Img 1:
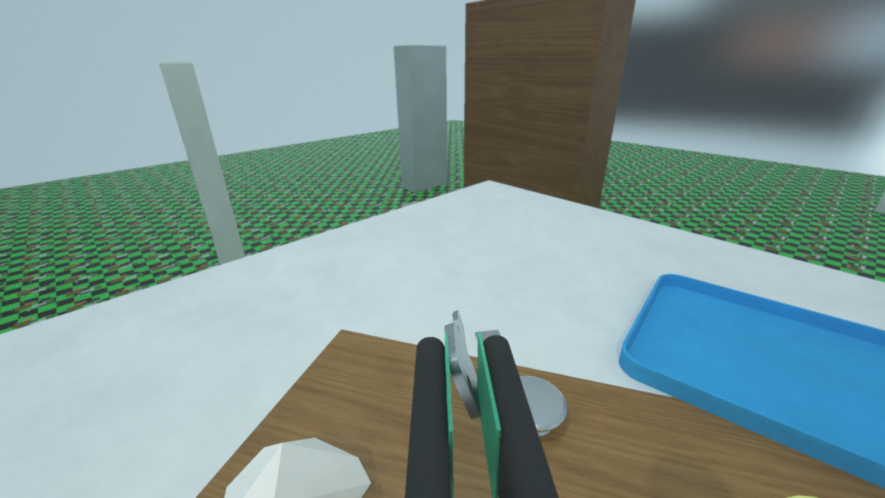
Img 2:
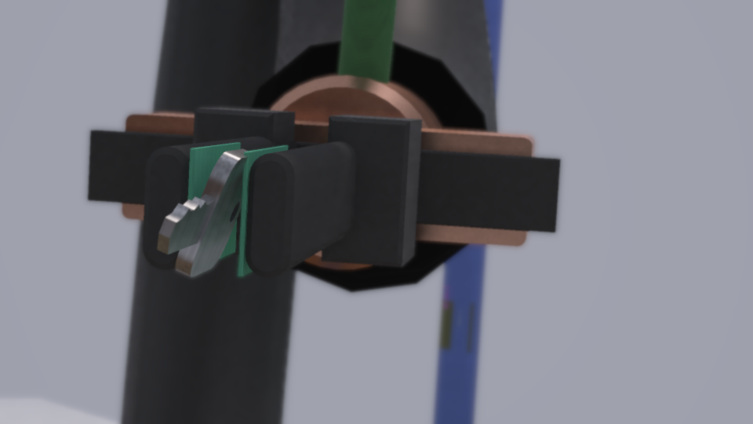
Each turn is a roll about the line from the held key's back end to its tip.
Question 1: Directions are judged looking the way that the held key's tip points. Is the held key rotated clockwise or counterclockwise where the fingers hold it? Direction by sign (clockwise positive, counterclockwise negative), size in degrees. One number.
-20

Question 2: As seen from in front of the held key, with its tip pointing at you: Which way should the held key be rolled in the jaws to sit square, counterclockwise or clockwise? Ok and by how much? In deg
Counterclockwise, 20°

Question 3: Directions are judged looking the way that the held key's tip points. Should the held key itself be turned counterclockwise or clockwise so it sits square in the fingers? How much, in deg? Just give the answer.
Clockwise, 20°

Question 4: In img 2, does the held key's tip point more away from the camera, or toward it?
Toward

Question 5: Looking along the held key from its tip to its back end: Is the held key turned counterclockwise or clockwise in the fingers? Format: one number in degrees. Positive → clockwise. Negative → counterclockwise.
20
